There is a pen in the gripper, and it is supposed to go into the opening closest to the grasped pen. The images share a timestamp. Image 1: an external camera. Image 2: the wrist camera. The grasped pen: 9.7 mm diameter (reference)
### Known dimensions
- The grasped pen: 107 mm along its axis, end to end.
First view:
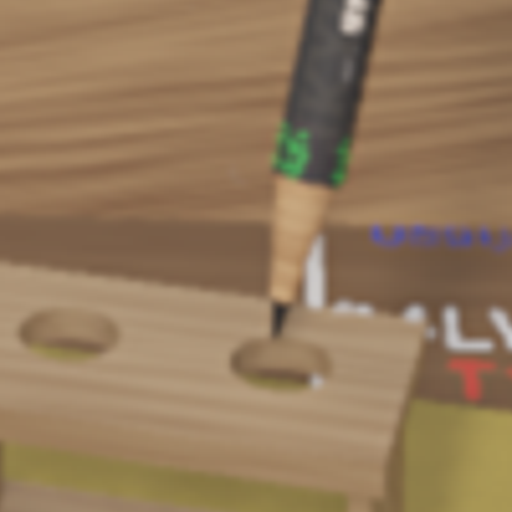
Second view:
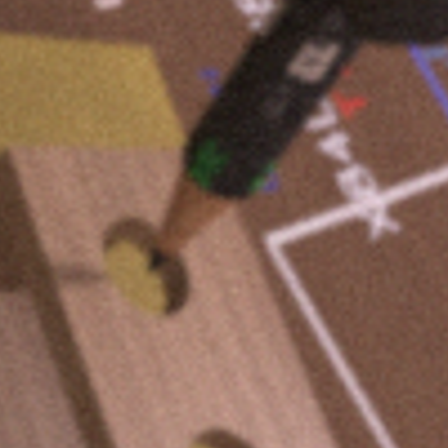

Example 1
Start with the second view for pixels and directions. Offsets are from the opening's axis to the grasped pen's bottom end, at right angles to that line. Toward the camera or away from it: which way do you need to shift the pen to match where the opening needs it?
Away
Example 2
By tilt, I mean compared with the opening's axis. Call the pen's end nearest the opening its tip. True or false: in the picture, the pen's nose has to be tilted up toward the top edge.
True
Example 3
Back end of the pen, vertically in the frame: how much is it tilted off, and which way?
13°, up
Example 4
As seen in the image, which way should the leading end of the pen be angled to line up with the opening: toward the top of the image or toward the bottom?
top
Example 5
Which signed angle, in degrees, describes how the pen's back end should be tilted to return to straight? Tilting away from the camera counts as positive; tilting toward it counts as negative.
+12°
